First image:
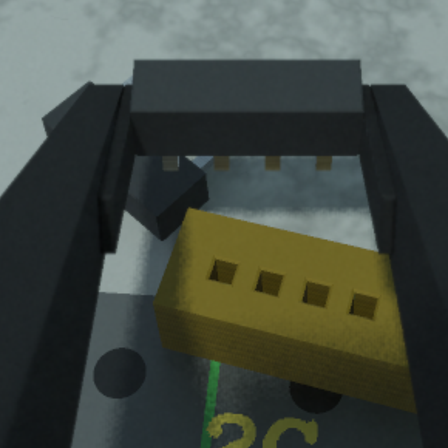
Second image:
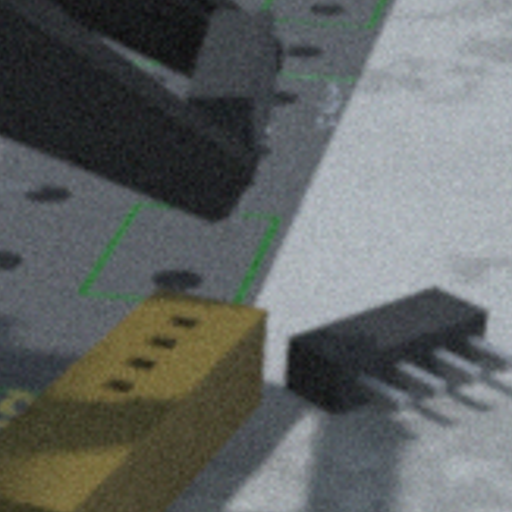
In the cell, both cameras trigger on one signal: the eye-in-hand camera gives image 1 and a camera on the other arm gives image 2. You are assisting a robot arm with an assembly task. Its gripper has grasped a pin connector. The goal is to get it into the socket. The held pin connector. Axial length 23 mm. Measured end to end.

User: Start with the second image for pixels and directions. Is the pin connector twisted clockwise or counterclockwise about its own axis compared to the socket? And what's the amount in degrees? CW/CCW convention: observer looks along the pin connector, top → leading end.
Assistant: counterclockwise, 16 degrees

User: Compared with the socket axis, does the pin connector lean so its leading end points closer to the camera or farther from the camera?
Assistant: farther

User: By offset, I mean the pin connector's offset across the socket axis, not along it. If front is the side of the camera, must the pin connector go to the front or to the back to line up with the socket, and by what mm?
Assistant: To the front, 6 mm.

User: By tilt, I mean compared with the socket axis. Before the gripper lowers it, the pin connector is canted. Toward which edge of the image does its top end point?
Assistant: Left

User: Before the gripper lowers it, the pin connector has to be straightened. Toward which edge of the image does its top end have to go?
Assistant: Right

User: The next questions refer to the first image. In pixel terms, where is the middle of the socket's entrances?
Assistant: (292, 287)

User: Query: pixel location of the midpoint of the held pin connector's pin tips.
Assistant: (247, 163)

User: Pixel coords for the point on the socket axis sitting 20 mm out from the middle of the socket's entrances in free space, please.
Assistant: (290, 223)

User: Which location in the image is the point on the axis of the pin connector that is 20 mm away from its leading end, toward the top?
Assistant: (247, 93)

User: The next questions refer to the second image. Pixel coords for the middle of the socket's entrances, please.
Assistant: (152, 351)

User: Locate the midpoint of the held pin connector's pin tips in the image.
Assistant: (234, 204)

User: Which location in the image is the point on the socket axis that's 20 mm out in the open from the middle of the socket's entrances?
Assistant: (157, 223)

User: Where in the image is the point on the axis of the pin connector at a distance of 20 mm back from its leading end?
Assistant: (232, 68)

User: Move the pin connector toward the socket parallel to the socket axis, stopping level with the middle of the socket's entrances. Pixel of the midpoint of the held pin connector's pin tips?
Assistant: (227, 337)

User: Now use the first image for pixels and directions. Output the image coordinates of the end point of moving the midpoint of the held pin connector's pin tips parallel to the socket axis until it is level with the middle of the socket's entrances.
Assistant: (252, 232)

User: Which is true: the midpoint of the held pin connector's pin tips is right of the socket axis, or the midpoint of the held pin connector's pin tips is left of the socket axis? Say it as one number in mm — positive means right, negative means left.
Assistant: -6

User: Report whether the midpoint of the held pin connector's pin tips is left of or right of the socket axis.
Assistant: left
